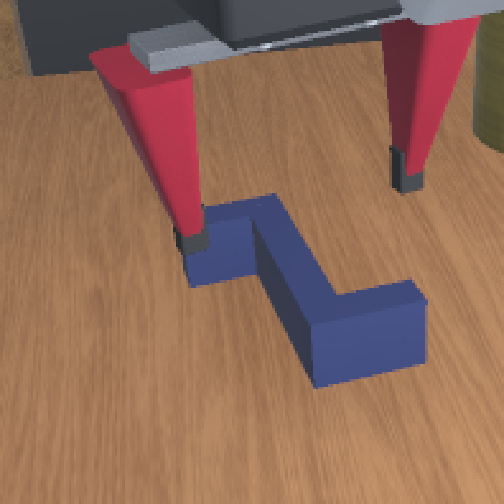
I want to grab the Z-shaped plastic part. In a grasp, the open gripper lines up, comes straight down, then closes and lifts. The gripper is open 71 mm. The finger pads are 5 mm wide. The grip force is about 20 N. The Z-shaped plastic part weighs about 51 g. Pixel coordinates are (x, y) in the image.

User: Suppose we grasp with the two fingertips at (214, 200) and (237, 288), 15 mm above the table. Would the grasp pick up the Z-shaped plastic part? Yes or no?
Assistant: Yes
